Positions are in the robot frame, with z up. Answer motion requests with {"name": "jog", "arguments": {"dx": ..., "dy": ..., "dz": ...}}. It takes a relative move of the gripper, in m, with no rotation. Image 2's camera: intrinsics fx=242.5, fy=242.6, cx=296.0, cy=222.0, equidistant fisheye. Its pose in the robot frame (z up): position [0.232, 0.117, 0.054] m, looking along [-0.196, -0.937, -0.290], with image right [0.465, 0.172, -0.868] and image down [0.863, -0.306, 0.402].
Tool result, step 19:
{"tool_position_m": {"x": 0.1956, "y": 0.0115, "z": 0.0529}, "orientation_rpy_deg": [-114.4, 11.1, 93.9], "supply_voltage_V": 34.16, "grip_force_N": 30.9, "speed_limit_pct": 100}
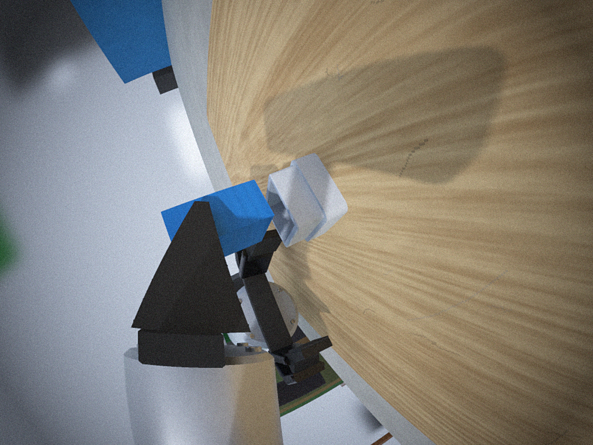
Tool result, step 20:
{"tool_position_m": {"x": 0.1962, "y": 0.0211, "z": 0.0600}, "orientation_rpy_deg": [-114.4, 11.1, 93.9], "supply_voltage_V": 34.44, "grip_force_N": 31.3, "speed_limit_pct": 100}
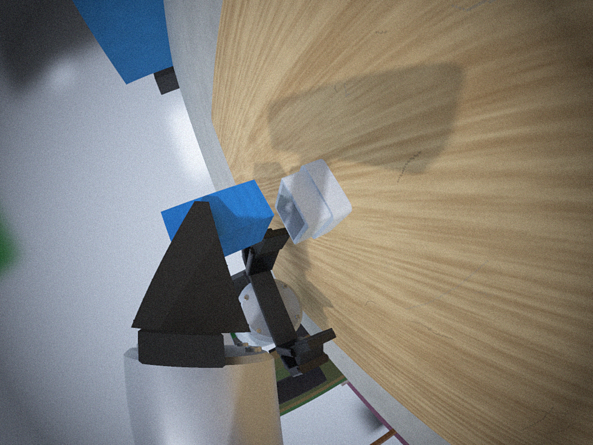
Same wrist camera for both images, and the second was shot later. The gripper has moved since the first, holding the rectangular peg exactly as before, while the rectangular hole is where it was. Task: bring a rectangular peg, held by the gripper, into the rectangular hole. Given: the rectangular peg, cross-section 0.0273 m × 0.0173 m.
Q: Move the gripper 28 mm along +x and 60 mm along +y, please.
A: {"name": "jog", "arguments": {"dx": 0.0280, "dy": 0.0600, "dz": 0.0000}}
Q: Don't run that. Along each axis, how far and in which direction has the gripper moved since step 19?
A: {"x": 0.0006, "y": 0.0096, "z": 0.0071}
